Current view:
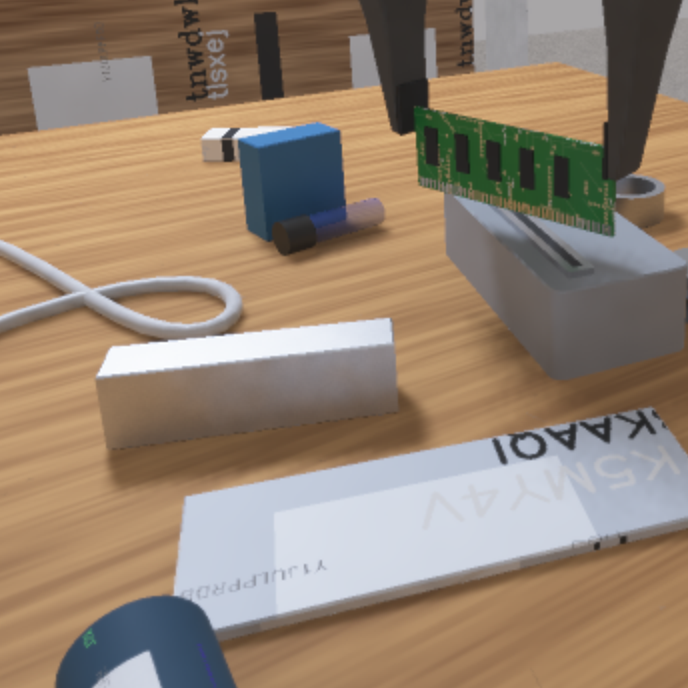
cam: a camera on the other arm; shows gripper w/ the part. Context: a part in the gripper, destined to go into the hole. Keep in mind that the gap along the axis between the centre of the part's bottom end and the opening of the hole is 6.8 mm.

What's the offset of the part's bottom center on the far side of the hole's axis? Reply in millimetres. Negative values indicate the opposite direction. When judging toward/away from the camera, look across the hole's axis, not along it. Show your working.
Bottom at (510,209), hole at (526,220)
Gap along the axis ≈ 6.8 mm
Pushed straight in, it lands at (510,227)
Its miss has a component of 6.8 px closer to the camera
Scale that way ≈ 1.07 px/mm
Offset = 6.8 / 1.07 = 6.4 mm
Answer: -6.4
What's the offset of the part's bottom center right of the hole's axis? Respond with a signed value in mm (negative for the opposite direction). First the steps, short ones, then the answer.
Bottom at (510,209), hole at (526,220)
Gap along the axis ≈ 6.8 mm
Pushed straight in, it lands at (510,227)
Its miss has a component of 15.4 px left
Scale that way ≈ 2.87 px/mm
Offset = 15.4 / 2.87 = 5.4 mm
Answer: -5.4
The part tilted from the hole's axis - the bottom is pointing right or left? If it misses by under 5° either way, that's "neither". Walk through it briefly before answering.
Bottom at (510,209)
30 mm back along its center line: (508,126)
If it were straight, that would be at (509,125)
The difference has a component of 1.0 px left
At about 3.01 px/mm, that's 1.0 / 3.01 = 0.3 mm
Its upper end leans asin(0.3 / 30) = 1° that way, so its bottom points right
Answer: neither
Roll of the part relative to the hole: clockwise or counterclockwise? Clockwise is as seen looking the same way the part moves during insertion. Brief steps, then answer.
Across its bottom, its midline runs from (424,186) to (608,235)
Matched to the hole, that would run from (472,173) to (558,254)
So it's rolled about 31° counterclockwise
Answer: Counterclockwise
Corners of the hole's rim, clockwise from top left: (480,185), (489,183), (582,265), (572,267)
